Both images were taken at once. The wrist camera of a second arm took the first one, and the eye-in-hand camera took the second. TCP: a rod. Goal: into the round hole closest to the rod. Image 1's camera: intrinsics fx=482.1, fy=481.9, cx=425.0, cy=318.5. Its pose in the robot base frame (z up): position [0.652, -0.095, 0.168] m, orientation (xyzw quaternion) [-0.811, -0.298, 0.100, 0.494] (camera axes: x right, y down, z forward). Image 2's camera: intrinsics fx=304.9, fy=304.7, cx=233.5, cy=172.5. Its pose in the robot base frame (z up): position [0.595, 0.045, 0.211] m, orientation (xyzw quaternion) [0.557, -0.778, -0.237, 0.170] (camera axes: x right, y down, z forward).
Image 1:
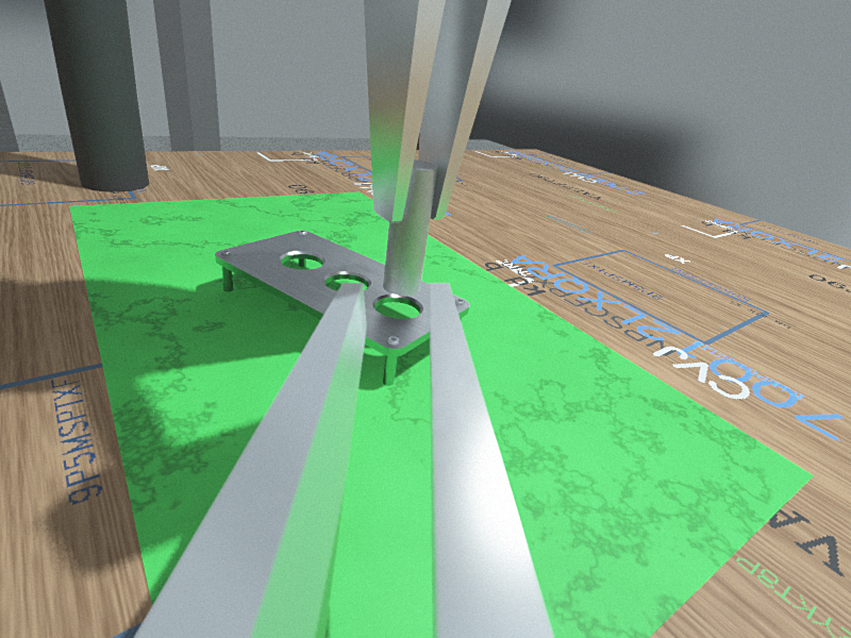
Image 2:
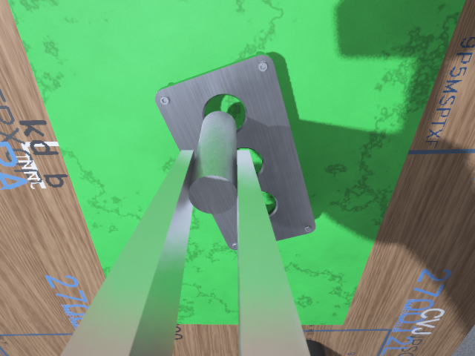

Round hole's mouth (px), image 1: (398, 305)
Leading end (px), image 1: (401, 287)
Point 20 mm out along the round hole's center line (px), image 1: (402, 267)
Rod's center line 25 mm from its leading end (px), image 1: (407, 238)
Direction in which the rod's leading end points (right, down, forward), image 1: [-0.13, 0.86, 0.49]
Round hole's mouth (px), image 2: (224, 115)
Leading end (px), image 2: (219, 127)
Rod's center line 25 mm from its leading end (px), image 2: (217, 150)
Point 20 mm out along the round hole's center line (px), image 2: (223, 132)
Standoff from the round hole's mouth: 8 mm
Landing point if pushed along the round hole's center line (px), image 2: (219, 120)
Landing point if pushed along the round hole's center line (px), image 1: (399, 302)

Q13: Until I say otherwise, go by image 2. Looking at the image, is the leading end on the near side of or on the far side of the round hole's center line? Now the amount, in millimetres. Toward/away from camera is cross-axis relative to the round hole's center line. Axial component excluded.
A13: 3 mm to the far side

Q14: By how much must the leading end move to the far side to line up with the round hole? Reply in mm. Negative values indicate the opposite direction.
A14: -3
